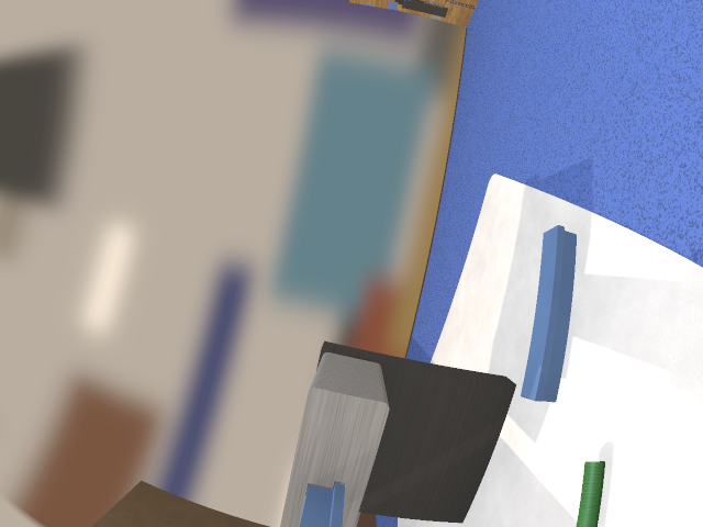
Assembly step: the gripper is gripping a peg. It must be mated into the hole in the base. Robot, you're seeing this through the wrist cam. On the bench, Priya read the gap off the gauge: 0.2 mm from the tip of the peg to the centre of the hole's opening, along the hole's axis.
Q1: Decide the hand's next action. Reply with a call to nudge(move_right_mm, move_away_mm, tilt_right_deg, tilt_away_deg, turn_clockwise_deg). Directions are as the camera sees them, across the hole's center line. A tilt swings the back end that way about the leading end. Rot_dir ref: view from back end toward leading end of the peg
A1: nudge(0.0, 0.0, 0, 0, -1)
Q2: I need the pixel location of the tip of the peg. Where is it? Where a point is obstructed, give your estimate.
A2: [324, 493]
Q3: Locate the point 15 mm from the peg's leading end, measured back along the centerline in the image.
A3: [321, 510]
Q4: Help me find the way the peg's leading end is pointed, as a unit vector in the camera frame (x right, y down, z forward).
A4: [0.02, -0.01, 1.00]
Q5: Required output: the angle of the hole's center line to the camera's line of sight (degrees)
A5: 37°
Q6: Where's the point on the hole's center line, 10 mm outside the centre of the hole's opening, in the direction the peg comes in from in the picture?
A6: [322, 504]
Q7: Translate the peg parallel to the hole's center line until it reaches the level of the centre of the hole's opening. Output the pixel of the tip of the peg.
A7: [324, 493]
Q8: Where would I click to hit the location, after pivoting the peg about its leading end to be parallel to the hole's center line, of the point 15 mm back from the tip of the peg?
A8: [321, 510]
